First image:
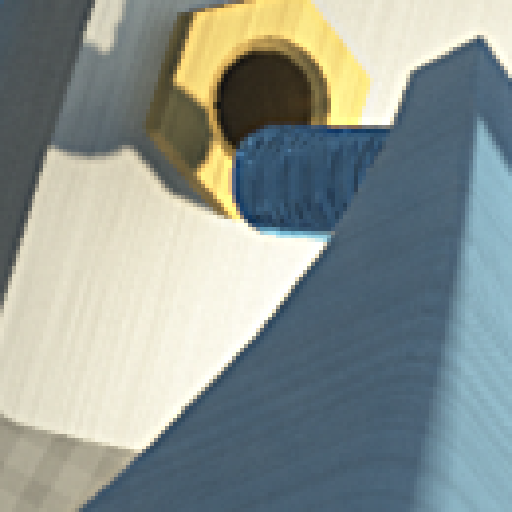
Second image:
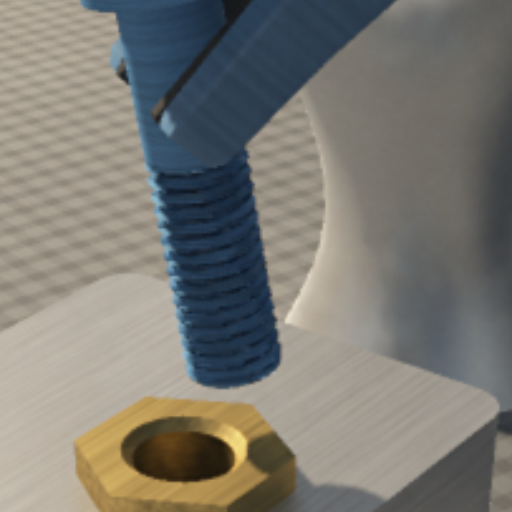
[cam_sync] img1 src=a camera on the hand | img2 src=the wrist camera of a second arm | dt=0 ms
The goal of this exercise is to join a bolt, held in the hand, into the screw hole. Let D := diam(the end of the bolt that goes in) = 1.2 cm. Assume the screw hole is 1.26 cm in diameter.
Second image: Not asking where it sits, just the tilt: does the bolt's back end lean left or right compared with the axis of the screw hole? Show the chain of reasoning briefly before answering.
Tip at (234, 365)
30 mm back along its center line: (192, 136)
If it were straight, that would be at (236, 133)
The difference has a component of 43.8 px left
At about 8.91 px/mm, that's 43.8 / 8.91 = 4.9 mm
Its back end leans asin(4.9 / 30) = 9° that way, so its tip points right
So: left
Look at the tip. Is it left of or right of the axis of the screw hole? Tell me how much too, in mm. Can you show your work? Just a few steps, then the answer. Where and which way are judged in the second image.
Tip at (234, 365), screw hole at (183, 448)
Gap along the axis ≈ 8.0 mm
Pushed straight in, it lands at (234, 422)
Its miss has a component of 50.5 px right
Scale that way ≈ 8.23 px/mm
Offset = 50.5 / 8.23 = 6.1 mm
So: right, 6.1 mm
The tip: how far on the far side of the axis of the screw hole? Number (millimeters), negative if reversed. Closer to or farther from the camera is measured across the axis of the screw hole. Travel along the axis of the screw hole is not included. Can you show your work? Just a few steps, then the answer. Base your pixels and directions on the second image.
The second image: tip at (234, 365), screw hole at (183, 448)
The first image: tip at (273, 181), screw hole at (270, 104)
Let g be the gap along the axis, d the offset away from the second image's camera, and s the offset to the right in the second image
s ≈ 6.1 mm
In the second image it looks 10.0 mm out along the axis: 0.85 g + 0.53 d - 0.01 s = 10.0
In the first image it looks 8.1 mm across the axis (down is positive): 0.91 d + 0.41 s = 8.1
Solving: g = 8.0 mm, d = 6.2 mm
So: 6.2
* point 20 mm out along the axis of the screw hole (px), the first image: (361, 110)
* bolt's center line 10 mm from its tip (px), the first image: (332, 183)
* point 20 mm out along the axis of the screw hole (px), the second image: (182, 300)
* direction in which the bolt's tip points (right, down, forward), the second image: [0.21, 0.86, 0.47]
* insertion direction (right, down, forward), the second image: [0.04, 0.87, 0.49]
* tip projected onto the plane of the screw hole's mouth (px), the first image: (240, 176)
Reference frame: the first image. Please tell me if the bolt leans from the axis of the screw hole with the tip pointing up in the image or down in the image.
down
